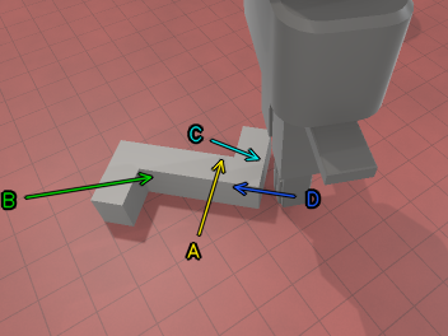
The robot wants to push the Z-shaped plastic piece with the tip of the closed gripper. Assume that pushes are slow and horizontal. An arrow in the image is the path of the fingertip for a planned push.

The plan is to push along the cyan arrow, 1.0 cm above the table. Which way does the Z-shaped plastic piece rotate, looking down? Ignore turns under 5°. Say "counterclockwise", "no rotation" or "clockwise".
clockwise
